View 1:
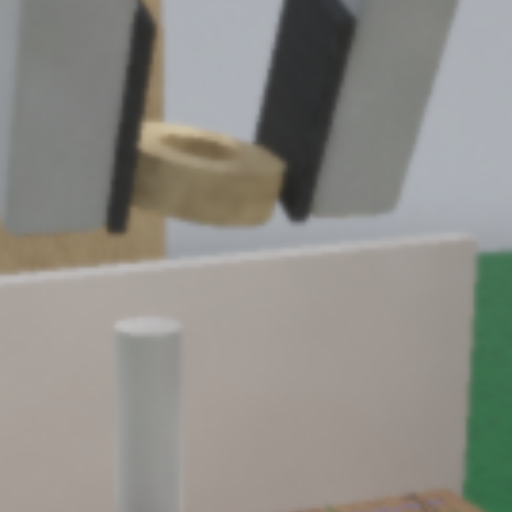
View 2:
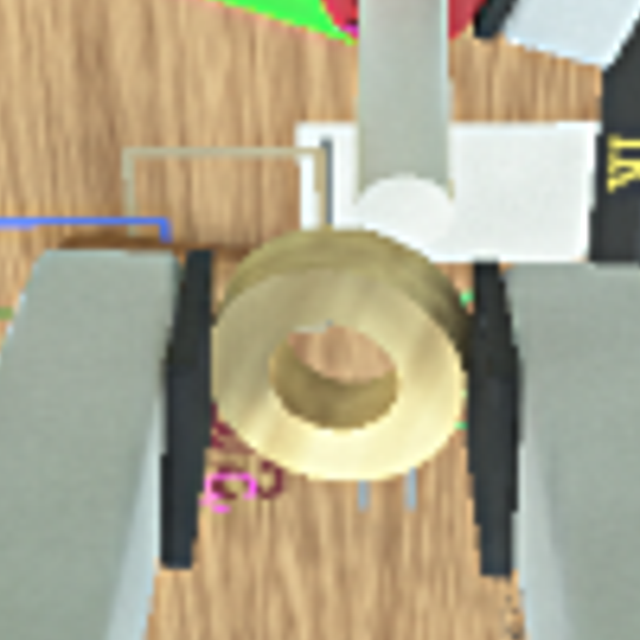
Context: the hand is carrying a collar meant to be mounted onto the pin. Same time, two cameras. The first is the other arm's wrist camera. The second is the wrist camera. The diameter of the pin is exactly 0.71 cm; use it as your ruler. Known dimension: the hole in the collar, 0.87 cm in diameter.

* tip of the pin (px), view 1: (148, 325)
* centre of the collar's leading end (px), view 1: (189, 200)
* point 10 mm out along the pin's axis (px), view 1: (148, 230)
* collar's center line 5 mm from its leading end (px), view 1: (199, 152)
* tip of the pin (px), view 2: (404, 213)
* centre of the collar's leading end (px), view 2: (347, 329)
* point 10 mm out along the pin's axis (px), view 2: (405, 312)
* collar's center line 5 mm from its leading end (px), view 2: (334, 374)
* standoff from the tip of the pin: 13 mm
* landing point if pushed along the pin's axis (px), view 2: (349, 198)
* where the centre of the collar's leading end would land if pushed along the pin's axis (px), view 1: (188, 325)

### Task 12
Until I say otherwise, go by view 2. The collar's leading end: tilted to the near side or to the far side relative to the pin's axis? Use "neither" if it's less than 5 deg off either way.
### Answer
far side

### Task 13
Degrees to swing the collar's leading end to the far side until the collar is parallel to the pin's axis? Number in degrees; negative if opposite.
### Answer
-9

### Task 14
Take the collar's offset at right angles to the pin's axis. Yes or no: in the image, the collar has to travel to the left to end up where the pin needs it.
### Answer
No

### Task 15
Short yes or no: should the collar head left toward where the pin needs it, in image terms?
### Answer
No

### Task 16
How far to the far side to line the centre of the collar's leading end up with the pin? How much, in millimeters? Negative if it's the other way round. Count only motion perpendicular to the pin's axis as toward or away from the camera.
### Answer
1

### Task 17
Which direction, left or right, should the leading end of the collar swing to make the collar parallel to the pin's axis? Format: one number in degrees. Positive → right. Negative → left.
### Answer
-9

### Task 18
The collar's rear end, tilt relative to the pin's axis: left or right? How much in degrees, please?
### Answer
left, 9 deg
